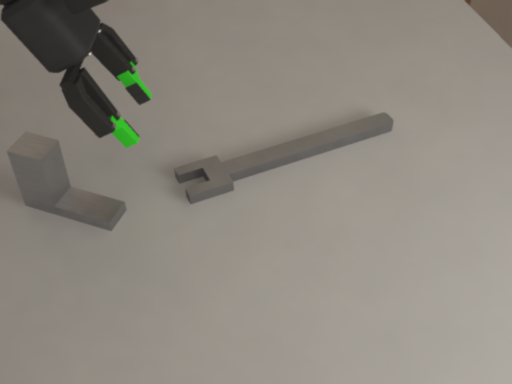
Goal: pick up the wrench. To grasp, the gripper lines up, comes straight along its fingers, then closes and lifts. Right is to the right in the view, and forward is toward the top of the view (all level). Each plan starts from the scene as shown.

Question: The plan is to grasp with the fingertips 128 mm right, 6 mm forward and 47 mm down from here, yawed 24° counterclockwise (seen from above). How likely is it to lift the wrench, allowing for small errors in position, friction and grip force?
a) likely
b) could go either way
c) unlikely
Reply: a

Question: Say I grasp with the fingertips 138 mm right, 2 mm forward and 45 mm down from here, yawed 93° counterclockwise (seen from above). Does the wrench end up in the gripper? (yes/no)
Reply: no

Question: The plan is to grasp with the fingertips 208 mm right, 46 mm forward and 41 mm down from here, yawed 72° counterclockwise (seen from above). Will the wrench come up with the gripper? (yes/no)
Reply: no

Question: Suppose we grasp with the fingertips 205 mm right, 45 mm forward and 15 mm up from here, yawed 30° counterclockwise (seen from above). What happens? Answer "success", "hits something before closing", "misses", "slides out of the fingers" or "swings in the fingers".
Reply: misses

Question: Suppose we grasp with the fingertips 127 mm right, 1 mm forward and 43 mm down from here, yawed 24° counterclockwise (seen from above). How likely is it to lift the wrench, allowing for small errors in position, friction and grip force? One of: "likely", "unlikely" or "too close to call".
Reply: too close to call

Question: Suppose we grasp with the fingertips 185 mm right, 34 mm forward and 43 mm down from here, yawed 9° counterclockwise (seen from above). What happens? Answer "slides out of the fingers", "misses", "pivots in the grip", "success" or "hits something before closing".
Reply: slides out of the fingers

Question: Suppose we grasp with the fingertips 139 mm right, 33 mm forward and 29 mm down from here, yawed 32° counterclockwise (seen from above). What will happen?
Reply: The fingers miss it, and close on air.
